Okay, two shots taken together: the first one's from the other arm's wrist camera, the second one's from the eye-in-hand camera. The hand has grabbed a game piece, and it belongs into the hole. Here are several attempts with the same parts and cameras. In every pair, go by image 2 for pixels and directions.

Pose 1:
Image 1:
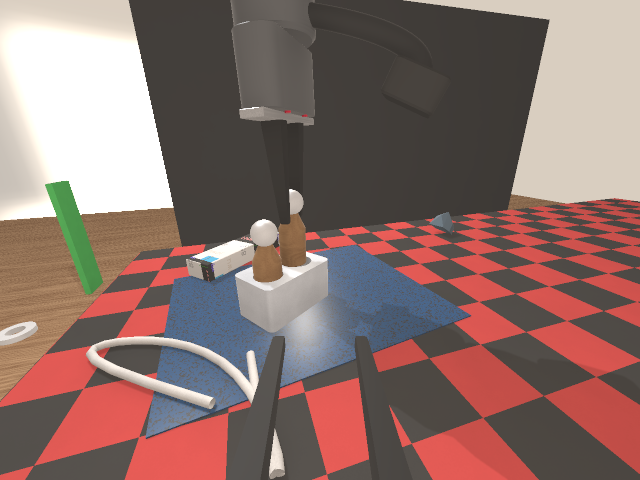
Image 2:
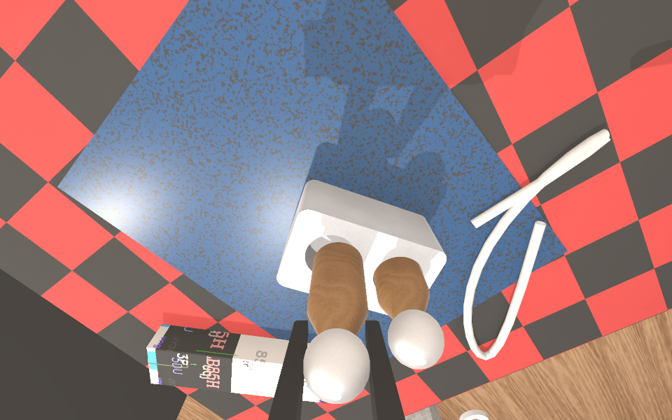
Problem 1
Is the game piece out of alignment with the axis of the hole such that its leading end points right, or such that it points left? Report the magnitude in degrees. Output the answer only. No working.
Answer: 1° right
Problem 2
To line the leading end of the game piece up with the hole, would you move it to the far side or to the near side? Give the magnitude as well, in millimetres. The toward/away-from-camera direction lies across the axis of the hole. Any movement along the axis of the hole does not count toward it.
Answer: 3.1 mm to the near side
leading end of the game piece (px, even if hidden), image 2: (338, 262)
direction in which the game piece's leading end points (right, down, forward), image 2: [0.01, -0.42, 0.91]

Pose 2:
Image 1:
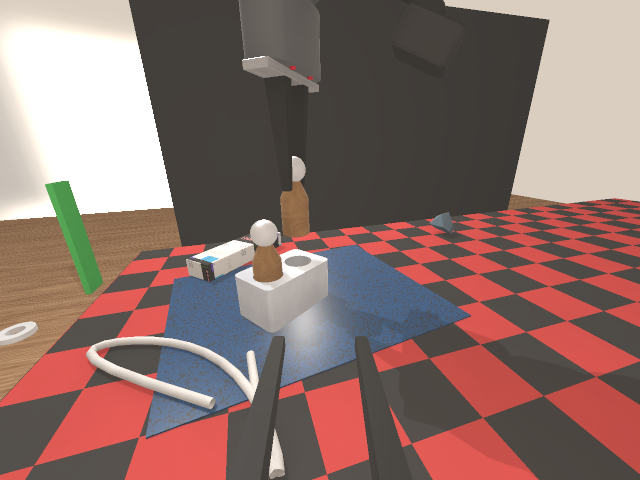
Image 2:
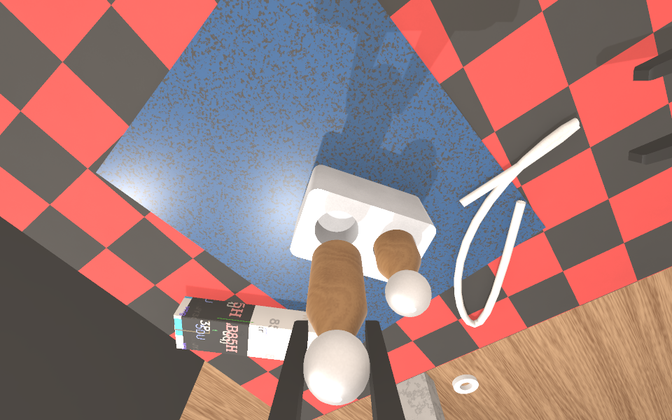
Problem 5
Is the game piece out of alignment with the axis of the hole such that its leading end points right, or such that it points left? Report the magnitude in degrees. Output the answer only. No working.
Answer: 0°
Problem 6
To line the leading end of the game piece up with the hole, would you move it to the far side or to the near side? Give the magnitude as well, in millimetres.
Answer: 0.0 mm
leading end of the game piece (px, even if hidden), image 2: (336, 260)
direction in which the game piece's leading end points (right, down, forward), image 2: [0.00, -0.46, 0.89]

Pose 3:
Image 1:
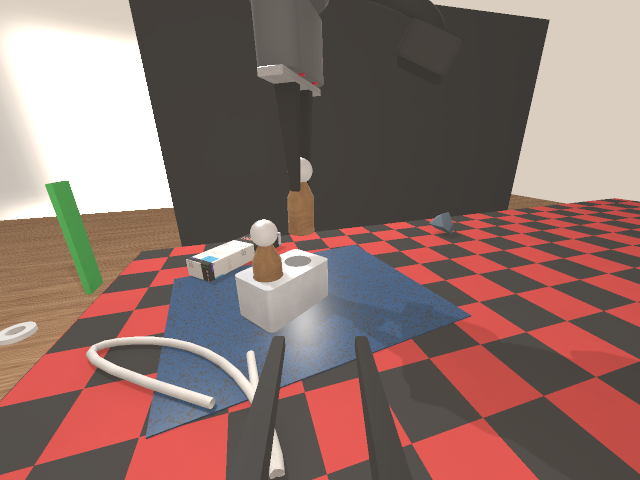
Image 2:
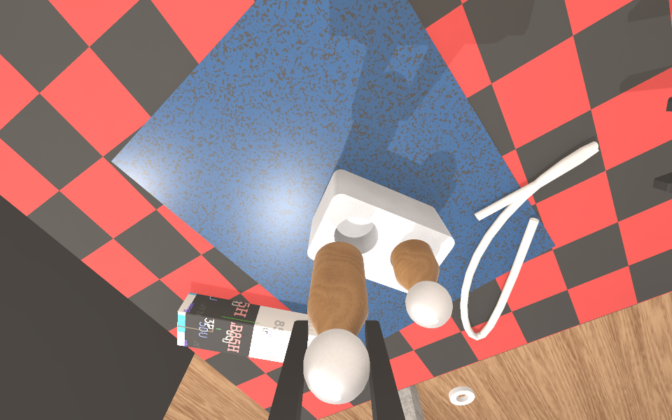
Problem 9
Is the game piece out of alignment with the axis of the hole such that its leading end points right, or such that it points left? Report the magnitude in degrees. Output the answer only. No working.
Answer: 1° right
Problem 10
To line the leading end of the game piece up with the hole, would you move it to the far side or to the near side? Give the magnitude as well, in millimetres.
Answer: 2.1 mm to the far side
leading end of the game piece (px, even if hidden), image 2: (338, 262)
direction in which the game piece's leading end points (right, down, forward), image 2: [0.02, -0.43, 0.90]

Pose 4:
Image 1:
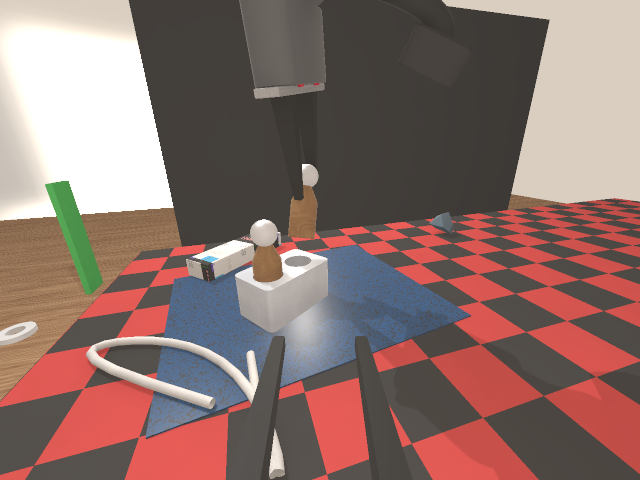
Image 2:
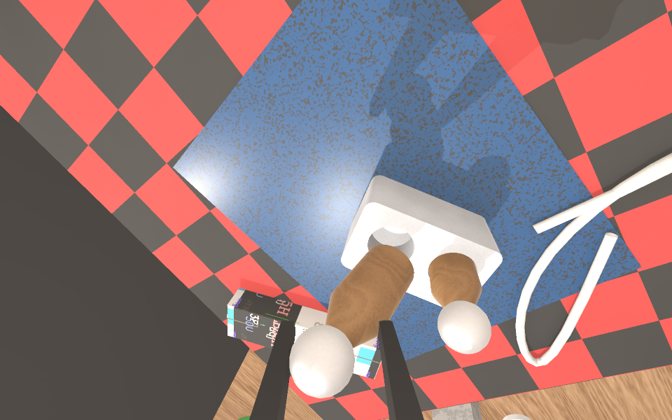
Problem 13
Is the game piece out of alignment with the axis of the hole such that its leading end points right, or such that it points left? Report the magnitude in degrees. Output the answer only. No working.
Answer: 20° right
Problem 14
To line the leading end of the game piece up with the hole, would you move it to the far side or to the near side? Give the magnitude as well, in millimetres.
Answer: 5.1 mm to the far side
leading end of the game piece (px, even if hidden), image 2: (389, 266)
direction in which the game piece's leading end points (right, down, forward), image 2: [0.53, -0.41, 0.74]

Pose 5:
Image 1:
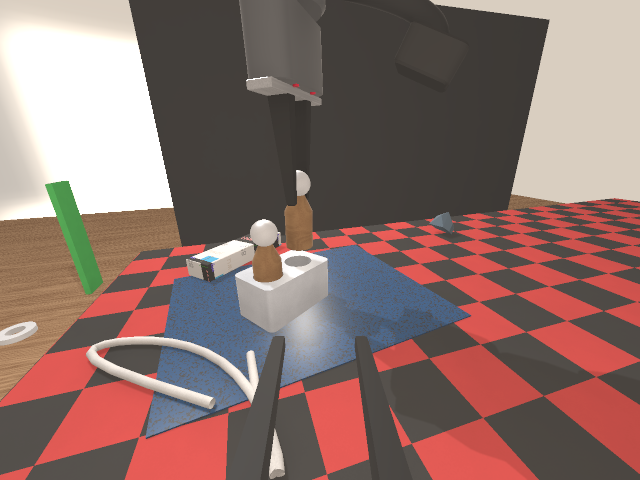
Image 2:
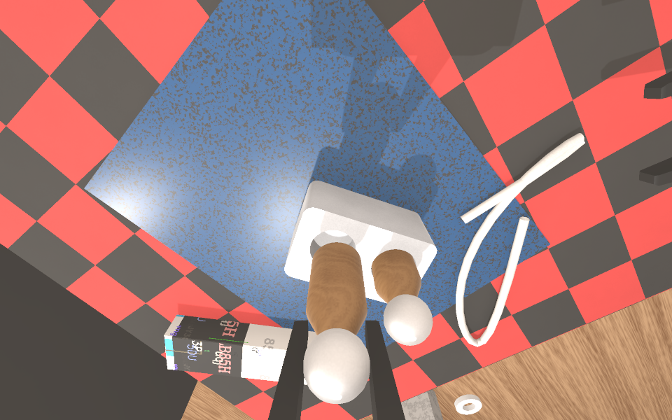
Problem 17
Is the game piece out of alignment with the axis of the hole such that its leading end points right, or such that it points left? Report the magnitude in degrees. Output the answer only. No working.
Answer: 0°
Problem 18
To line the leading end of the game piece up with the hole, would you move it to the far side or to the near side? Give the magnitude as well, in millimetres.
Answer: 3.9 mm to the far side
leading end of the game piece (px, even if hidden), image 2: (336, 262)
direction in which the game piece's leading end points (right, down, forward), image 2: [0.00, -0.42, 0.91]
